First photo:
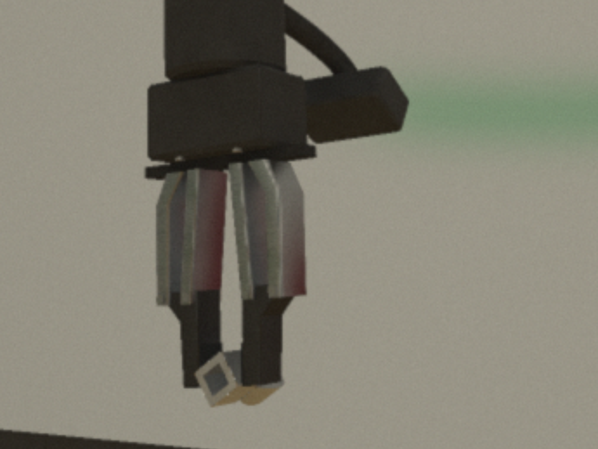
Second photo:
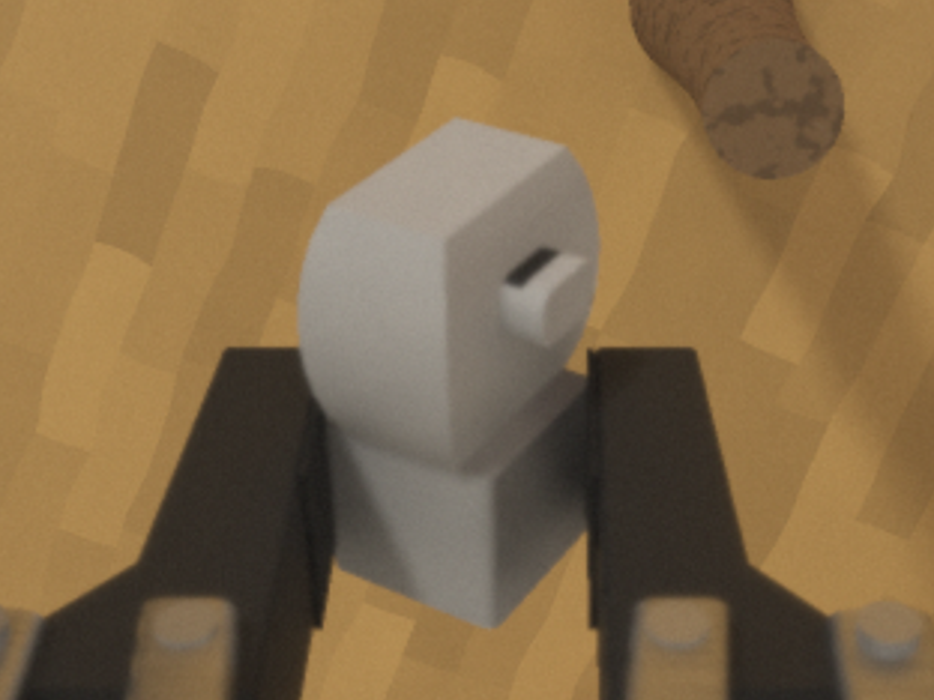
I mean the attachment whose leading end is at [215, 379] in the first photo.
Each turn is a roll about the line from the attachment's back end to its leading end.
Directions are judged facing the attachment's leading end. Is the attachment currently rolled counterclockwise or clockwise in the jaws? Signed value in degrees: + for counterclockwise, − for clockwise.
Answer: 30
